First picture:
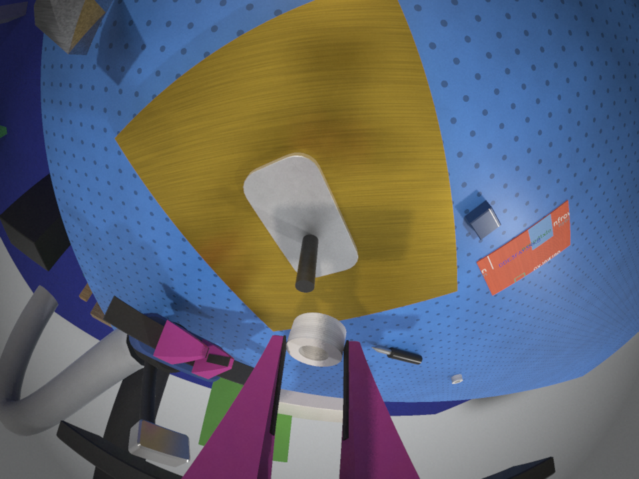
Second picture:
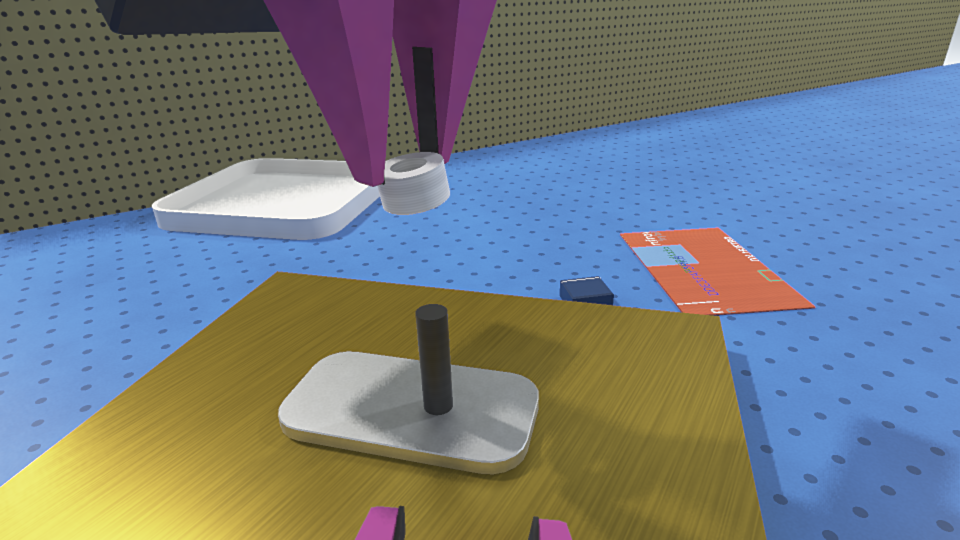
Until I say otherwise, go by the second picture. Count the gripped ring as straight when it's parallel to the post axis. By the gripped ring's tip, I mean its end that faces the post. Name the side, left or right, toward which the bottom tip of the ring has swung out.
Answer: right
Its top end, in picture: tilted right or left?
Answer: left
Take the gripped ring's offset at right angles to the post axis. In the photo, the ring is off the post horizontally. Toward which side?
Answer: The left side
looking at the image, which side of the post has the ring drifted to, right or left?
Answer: left
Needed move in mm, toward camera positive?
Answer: 12.2 mm
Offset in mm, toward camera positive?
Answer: -12.2 mm
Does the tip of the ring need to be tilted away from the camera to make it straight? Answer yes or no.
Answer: no
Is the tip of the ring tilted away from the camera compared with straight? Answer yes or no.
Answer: yes
